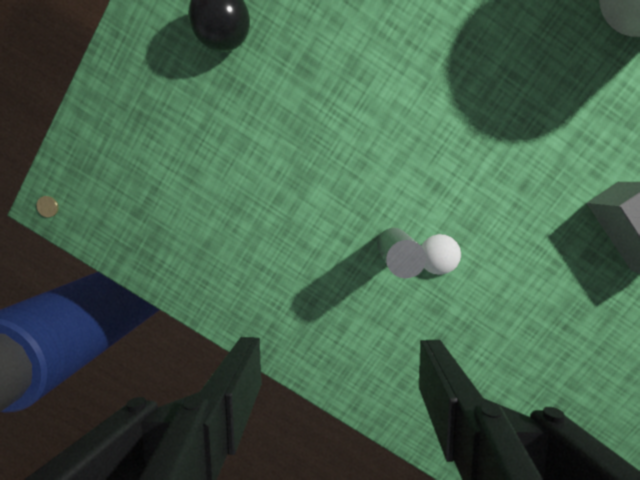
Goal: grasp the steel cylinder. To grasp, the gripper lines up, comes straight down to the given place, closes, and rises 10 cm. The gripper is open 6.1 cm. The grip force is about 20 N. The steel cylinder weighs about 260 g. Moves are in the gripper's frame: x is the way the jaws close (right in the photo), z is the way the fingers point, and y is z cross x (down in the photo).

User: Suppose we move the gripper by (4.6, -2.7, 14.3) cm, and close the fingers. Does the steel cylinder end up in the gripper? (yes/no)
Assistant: yes

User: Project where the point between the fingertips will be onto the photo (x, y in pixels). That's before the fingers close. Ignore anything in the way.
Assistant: (400, 235)

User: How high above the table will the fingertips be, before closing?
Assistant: 2.9 cm

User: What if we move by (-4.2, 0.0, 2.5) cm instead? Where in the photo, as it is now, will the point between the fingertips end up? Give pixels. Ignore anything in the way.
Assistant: (246, 333)

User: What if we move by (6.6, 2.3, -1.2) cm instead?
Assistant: (524, 442)
